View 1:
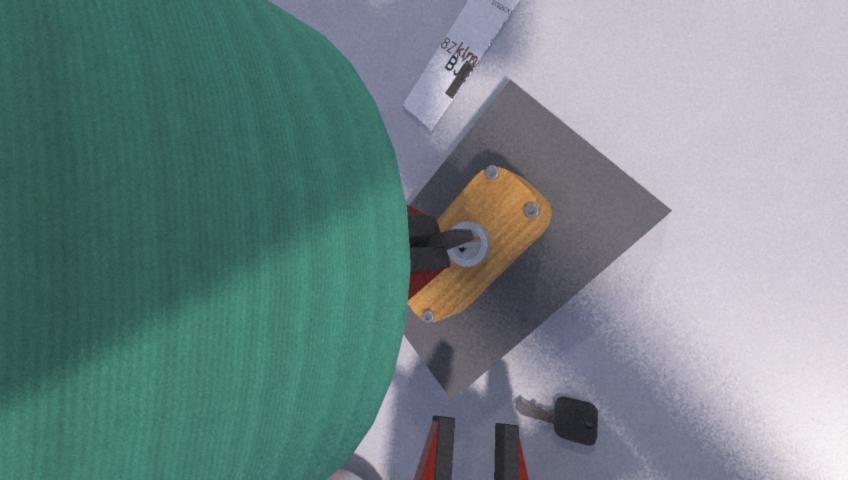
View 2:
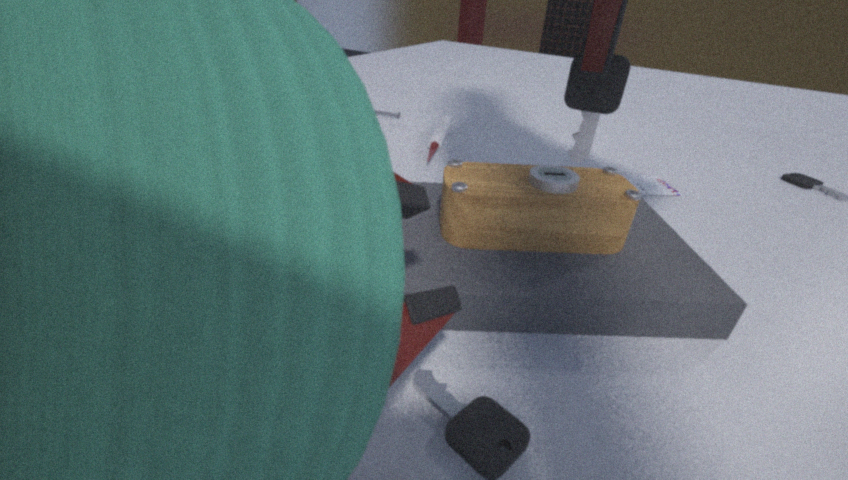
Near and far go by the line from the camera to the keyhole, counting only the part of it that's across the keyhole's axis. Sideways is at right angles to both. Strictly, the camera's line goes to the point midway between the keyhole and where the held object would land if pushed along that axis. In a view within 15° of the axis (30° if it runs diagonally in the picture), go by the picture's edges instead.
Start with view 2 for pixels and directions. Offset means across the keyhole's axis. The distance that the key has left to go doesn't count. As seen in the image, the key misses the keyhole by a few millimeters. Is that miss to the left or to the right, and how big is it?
To the right, 7.2 mm
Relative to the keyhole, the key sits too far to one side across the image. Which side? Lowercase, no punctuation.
right
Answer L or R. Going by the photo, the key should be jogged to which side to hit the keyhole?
L
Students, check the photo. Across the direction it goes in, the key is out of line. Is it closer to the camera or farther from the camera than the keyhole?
Closer
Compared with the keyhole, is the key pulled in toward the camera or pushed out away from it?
Pulled in
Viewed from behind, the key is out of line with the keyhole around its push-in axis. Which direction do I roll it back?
Counterclockwise
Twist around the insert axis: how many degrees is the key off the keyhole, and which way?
25°, clockwise
